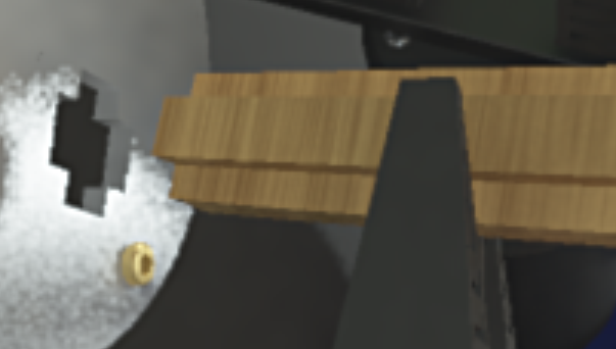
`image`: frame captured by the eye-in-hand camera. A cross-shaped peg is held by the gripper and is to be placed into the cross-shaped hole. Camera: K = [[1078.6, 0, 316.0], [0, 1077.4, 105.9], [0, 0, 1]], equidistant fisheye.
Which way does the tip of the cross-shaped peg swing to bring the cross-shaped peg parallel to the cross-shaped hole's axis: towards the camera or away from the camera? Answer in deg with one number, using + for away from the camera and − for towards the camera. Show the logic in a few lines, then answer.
If it were straight, the cross-shaped peg would be seen about 60° from end-on
It's seen about 45° from end-on
Its tail end leans 60 - 45 = 15° towards the camera, so its tip points away from the camera
Final answer: -15
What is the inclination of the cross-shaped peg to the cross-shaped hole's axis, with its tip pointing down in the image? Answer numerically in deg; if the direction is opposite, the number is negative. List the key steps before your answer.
Tip at (202, 143)
50 mm back along its center line: (549, 155)
If it were straight, that would be at (585, 137)
The difference has a component of 16.6 px down in the image
At about 9.17 px/mm, that's 16.6 / 9.17 = 1.8 mm
Its tail end leans asin(1.8 / 50) = 2° that way, so its tip points up in the image
Final answer: -2
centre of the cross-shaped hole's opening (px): (93, 144)
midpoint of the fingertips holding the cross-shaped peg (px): (448, 120)
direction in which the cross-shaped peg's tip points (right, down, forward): [-0.78, 0.00, 0.62]
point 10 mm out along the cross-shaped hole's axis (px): (153, 144)
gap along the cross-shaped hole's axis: 16.9 mm
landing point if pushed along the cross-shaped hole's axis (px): (96, 144)
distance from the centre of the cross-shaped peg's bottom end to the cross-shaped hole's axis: 0.9 mm
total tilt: 15°
